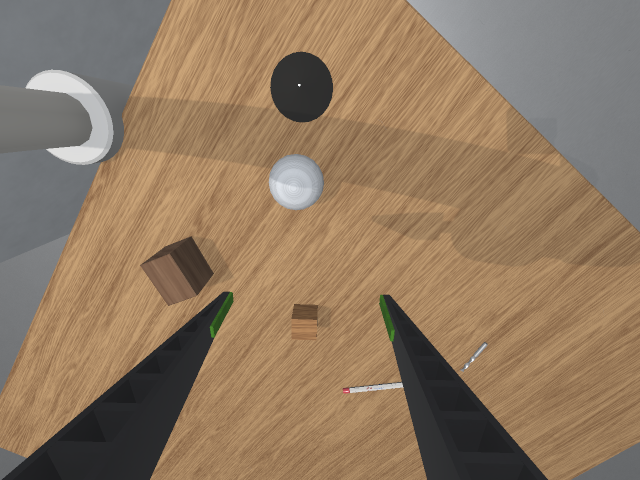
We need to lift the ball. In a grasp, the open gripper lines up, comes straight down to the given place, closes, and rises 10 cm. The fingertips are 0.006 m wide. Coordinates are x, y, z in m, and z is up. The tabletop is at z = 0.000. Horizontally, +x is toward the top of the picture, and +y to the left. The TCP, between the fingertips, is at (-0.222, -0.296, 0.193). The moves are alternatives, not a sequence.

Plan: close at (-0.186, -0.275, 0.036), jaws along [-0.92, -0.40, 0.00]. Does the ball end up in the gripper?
Yes

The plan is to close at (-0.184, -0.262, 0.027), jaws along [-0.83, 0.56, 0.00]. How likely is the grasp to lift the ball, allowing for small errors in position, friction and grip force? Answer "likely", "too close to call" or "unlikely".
too close to call

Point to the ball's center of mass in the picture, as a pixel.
(296, 182)

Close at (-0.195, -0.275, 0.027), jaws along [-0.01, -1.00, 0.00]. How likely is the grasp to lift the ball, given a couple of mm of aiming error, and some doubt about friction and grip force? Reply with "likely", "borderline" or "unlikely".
likely

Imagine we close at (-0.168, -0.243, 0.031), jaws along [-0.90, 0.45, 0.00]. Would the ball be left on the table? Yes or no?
Yes

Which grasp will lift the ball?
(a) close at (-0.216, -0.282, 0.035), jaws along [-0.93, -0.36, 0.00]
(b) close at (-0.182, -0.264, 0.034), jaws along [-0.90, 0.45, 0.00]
(b)

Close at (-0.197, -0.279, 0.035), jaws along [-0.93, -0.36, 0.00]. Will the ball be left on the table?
No

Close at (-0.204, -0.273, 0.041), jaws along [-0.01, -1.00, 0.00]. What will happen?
It slips out of the fingers as they lift.

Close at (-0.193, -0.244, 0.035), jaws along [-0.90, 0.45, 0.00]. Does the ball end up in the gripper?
No.

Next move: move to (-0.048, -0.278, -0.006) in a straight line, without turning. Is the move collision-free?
No.
